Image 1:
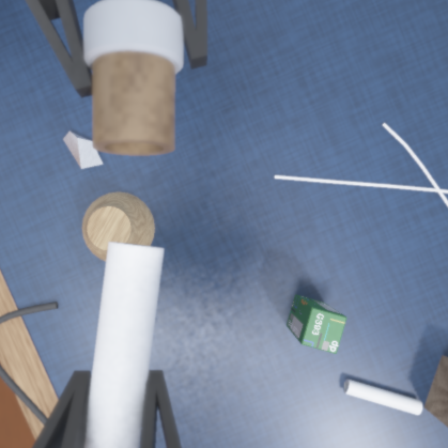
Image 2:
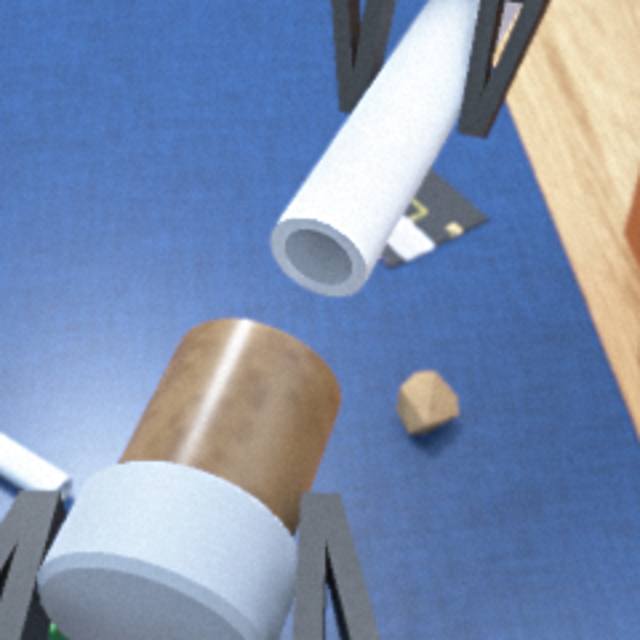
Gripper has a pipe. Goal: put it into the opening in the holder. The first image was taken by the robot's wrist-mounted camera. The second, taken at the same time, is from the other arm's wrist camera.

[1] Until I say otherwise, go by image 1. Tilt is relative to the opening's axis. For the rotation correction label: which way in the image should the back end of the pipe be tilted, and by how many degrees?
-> Right, 7.1°
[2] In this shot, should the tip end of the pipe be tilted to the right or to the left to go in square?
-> It should be tilted to the left.
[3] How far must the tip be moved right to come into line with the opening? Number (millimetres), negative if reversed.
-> -0.5
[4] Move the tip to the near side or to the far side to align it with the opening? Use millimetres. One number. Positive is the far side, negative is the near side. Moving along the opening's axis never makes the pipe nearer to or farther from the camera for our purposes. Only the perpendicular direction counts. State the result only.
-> -2.8
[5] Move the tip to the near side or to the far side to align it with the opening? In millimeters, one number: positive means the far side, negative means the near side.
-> -2.8
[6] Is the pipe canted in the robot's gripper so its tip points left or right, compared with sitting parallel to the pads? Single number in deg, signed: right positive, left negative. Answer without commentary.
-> 7.2
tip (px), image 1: (136, 245)
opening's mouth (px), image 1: (134, 148)
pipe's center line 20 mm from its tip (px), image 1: (123, 348)
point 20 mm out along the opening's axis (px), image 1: (134, 255)
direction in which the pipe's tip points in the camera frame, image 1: [0.13, -0.99, 0.00]
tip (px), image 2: (318, 257)
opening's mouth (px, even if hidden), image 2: (258, 379)
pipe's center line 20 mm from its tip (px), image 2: (391, 139)
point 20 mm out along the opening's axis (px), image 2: (324, 225)
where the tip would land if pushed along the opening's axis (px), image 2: (258, 398)
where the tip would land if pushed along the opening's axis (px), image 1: (136, 151)
